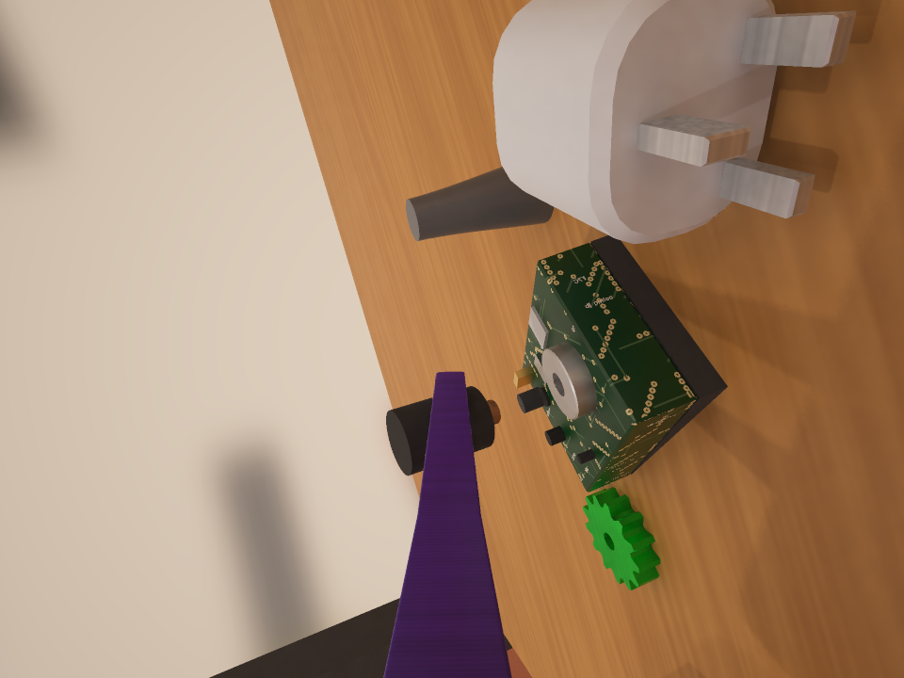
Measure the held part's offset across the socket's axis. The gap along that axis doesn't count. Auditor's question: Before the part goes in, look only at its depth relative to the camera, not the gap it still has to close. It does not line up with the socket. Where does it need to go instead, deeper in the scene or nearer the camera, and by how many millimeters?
Deeper in the scene, 3.8 mm
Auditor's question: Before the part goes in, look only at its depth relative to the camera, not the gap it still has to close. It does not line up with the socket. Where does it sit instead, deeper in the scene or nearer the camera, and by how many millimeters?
Nearer the camera, 3.8 mm
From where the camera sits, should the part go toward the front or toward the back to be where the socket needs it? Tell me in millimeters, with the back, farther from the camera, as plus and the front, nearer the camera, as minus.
+3.8 mm
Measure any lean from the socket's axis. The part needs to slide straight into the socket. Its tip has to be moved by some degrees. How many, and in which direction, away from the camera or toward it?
17 degrees, toward the camera.
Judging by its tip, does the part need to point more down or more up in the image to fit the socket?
up
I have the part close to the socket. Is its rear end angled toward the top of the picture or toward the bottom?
Top
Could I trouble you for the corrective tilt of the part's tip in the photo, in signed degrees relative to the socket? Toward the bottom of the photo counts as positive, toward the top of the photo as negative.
-3°
